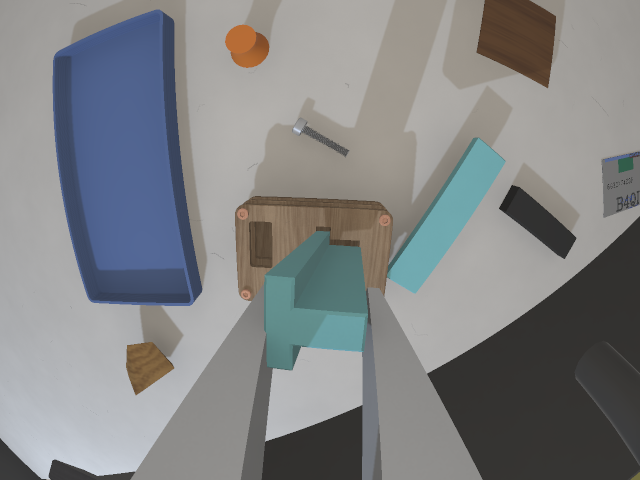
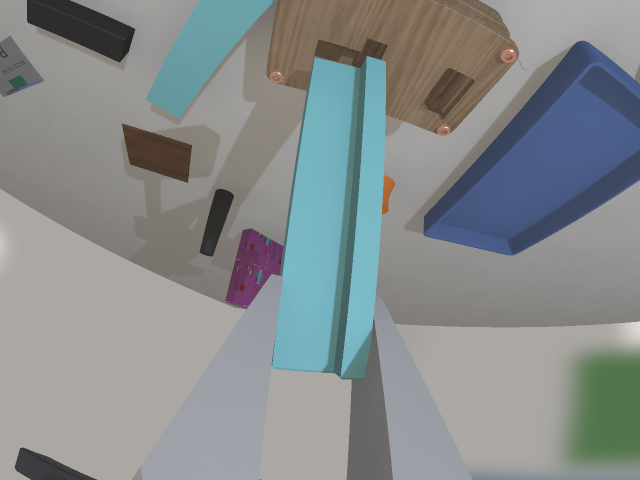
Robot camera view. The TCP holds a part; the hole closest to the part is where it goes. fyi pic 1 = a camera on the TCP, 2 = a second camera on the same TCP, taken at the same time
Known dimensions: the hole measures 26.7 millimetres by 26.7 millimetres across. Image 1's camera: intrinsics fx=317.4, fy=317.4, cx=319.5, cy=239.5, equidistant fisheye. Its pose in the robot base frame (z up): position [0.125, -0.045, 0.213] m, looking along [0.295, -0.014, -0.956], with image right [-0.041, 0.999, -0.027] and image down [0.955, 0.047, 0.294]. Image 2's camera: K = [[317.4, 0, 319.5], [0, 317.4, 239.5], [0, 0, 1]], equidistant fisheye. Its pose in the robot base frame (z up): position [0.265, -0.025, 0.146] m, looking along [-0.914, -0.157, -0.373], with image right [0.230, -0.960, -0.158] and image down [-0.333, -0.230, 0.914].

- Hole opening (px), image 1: (337,248)
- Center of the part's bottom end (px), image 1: (337,254)
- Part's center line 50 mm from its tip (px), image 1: (331,274)
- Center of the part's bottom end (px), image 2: (343,71)
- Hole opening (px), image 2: (346,58)
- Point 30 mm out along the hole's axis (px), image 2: (337,105)
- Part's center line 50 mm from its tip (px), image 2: (332,185)
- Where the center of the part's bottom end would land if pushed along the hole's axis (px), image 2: (346,58)
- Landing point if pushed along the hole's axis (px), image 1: (337,248)
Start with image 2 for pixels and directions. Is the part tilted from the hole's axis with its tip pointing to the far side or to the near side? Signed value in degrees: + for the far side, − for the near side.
-10
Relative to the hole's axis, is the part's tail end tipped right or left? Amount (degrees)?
Right, 4°
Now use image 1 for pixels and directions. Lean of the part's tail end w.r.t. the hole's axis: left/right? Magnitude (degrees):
Left, 4°
